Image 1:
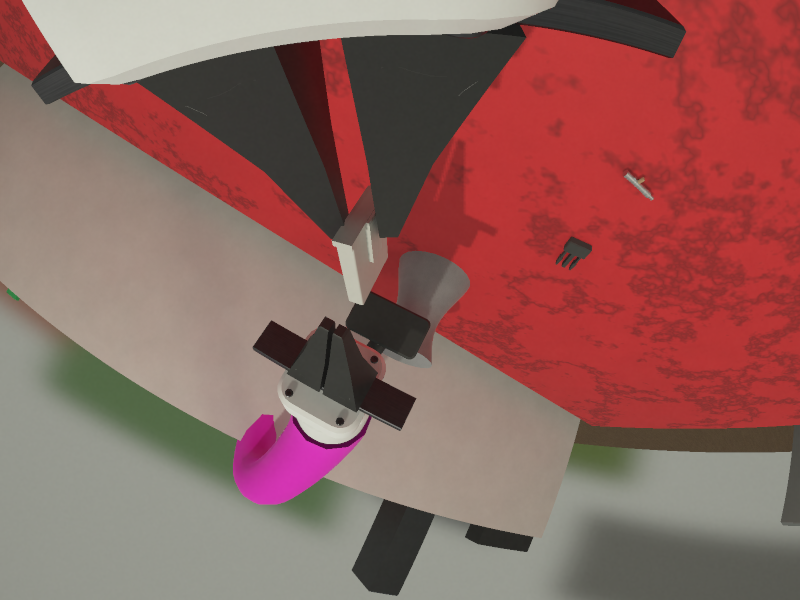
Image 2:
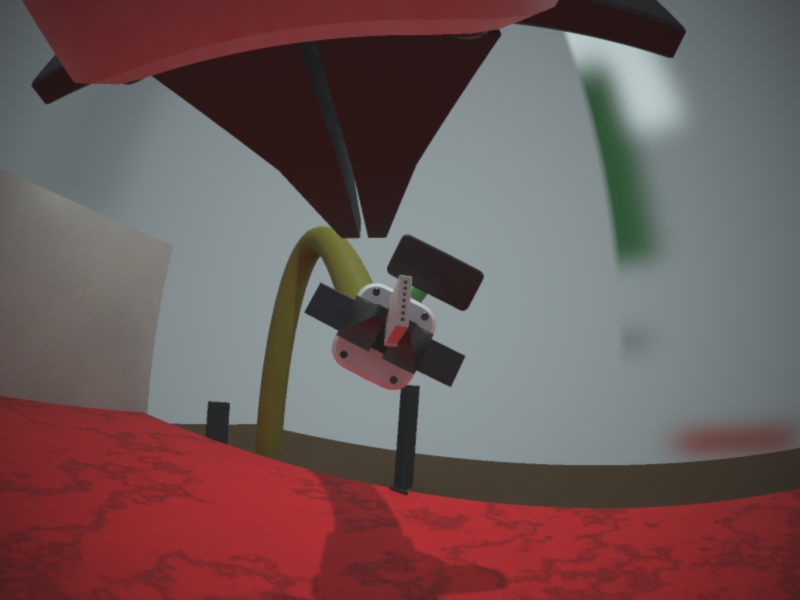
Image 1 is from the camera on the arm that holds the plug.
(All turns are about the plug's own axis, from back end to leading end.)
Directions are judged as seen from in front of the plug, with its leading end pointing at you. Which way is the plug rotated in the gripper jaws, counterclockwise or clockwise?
counterclockwise

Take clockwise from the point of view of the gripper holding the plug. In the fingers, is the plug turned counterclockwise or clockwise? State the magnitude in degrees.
21° clockwise

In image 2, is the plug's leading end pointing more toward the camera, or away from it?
toward

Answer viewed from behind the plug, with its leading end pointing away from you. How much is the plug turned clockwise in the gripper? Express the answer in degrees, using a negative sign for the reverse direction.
21

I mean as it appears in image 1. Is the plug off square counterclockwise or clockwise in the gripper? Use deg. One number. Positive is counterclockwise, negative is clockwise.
-21
